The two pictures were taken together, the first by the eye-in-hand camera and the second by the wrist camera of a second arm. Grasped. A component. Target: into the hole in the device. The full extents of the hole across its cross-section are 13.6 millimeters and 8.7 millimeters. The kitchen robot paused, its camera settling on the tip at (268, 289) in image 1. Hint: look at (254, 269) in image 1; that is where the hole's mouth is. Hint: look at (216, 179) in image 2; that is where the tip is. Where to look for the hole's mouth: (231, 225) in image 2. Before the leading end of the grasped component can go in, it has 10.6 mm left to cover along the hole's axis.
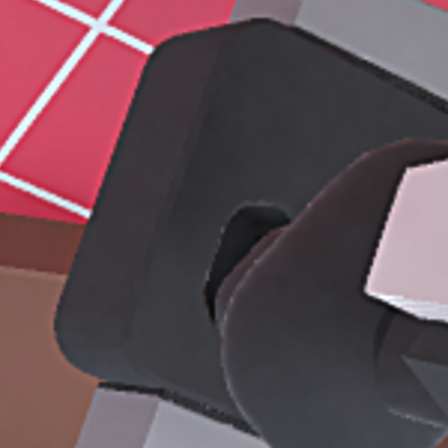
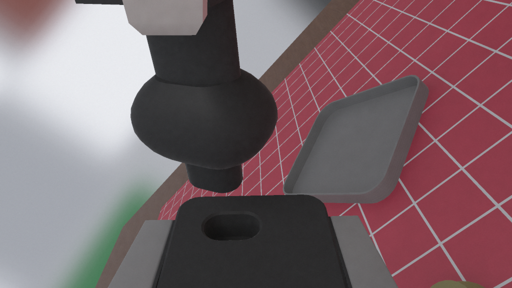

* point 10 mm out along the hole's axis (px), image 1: (311, 271)
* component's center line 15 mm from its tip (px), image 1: (366, 306)
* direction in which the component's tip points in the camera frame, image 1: [-0.40, -0.13, 0.90]
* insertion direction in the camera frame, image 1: [-0.38, -0.06, 0.92]
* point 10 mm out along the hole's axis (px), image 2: (229, 192)
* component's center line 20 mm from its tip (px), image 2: (202, 103)
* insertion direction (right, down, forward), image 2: [0.01, 0.86, 0.51]
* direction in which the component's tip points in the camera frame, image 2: [0.07, 0.83, 0.55]
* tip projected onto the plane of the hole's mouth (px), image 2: (219, 213)
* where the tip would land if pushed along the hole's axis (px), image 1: (210, 286)

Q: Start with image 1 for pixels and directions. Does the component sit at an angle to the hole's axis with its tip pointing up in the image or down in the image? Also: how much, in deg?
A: 4° up

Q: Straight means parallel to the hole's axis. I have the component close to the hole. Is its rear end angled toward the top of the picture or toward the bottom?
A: Bottom

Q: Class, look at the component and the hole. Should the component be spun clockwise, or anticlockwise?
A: anticlockwise

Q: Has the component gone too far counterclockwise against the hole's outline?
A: No

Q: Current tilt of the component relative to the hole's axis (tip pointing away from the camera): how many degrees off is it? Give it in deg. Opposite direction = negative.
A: -2

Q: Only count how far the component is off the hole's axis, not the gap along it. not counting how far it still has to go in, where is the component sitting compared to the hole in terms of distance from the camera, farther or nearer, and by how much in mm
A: nearer, 5.0 mm

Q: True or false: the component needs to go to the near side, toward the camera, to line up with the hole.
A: False
